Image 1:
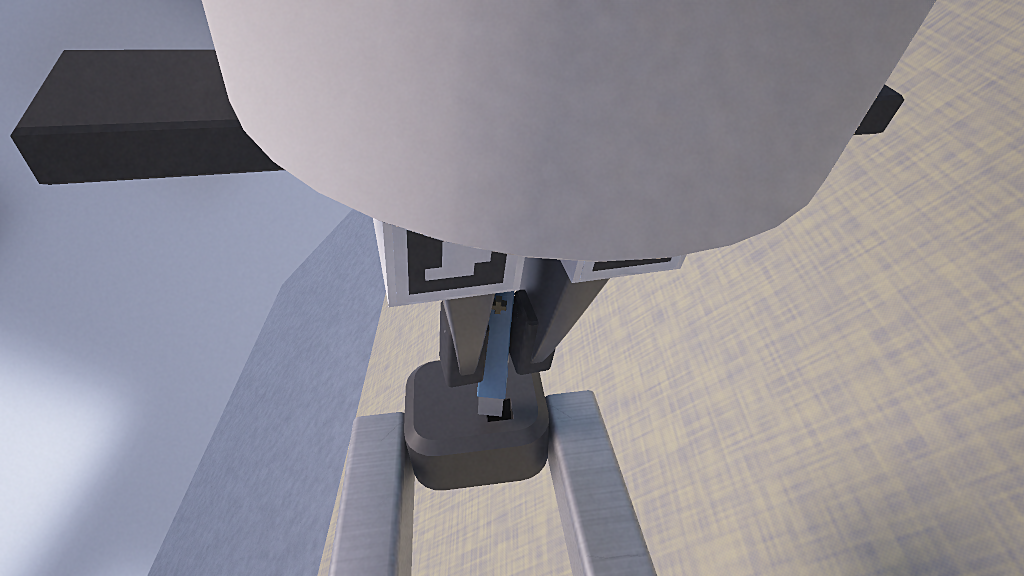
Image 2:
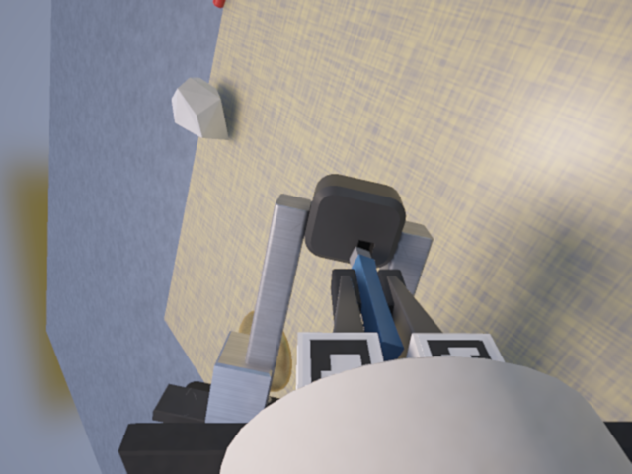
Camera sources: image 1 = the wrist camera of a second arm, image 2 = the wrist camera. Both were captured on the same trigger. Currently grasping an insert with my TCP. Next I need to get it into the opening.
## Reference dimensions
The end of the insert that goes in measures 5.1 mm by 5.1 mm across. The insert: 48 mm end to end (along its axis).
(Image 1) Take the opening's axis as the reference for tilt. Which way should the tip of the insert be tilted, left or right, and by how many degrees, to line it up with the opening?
Right, 6 degrees
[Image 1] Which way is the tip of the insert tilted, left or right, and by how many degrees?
Left, 6 degrees
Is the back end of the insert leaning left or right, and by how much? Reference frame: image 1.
Right, 6°
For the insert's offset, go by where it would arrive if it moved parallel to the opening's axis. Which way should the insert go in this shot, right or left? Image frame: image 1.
It should go right.
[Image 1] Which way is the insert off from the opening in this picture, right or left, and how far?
Left, 2 mm
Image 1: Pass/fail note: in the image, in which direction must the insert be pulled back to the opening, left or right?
Right
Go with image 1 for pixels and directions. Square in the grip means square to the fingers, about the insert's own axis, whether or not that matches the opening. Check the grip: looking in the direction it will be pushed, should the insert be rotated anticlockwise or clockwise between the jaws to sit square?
It should be rotated anticlockwise between the jaws.
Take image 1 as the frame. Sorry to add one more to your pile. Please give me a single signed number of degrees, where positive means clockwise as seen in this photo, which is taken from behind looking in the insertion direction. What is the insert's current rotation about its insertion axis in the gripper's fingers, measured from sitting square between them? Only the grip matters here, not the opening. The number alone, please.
20
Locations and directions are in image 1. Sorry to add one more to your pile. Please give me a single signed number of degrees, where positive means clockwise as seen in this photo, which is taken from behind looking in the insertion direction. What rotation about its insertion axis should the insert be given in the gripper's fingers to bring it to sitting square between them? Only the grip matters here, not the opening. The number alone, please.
-20
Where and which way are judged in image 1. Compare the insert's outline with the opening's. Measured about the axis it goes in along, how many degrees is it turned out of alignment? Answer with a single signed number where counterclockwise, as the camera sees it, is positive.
-11 degrees
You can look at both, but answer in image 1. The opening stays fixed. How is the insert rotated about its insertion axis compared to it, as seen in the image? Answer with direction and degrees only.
clockwise 11 degrees
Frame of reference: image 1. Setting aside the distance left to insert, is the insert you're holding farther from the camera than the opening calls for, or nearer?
Nearer
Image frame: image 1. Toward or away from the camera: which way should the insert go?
Away from the camera
